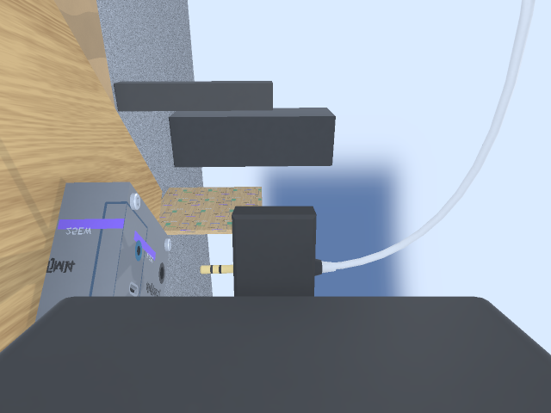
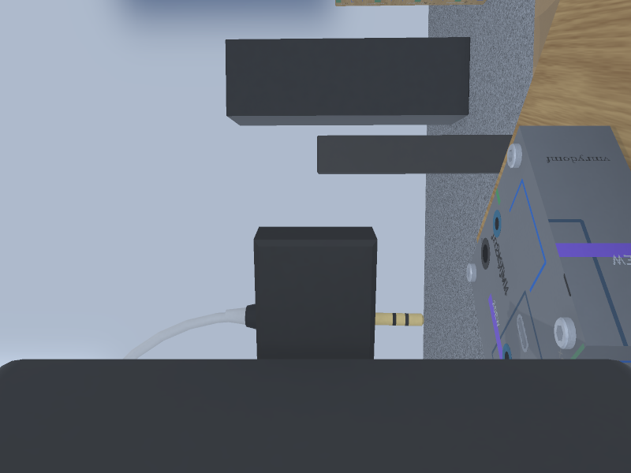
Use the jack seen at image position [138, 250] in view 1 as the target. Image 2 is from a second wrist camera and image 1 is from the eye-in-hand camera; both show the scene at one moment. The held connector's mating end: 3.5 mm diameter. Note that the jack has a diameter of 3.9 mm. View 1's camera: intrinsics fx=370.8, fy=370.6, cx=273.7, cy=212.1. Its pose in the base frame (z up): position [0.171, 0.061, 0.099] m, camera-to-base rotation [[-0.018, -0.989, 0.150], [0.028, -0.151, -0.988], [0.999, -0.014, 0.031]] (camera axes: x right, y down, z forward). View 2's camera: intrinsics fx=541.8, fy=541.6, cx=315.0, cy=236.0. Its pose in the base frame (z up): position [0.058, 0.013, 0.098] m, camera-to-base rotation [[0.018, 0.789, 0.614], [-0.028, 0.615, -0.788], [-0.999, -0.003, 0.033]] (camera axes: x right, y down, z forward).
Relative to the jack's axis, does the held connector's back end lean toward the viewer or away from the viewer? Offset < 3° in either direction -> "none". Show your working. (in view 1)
If it were straight, the held connector would be seen about 80° from end-on
It's seen about 82° from end-on
Its back end leans 82 - 80 = 2° away from the viewer, so its tip points toward the viewer
Answer: none
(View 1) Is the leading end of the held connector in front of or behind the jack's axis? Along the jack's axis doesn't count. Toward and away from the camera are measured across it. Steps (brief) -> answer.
View 1: tip at (200, 269), jack at (138, 250)
View 2: tip at (423, 319), jack at (507, 358)
Let g be the gap along the axis, d the offset away from view 1's camera, and s the offset downward in view 1
s ≈ 8.0 mm
In view 1 it looks 24.1 mm out along the axis: 0.95 g + 0.31 d - 0.01 s = 24.1
In view 2 it looks -10.4 mm across the axis (down is positive): -0.75 d - 0.66 s = -10.4
Solving: g = 23.2 mm, d = 6.8 mm
Answer: Behind
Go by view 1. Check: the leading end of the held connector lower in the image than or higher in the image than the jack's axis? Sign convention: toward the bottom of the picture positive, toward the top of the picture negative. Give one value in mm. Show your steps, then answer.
Tip at (200, 269), jack at (138, 250)
Gap along the axis ≈ 23.2 mm
Pushed straight in, it lands at (143, 270)
Its miss has a component of 20.1 px toward the bottom of the picture
Scale that way ≈ 2.5 px/mm
Offset = 20.1 / 2.5 = 8.0 mm
Answer: 8.0
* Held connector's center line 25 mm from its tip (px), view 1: (261, 268)
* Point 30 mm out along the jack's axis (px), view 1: (214, 249)
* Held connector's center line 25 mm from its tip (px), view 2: (334, 317)
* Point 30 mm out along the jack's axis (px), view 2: (399, 357)
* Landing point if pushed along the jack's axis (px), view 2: (506, 320)
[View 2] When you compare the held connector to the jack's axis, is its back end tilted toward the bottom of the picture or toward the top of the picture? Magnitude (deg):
Up, 1°
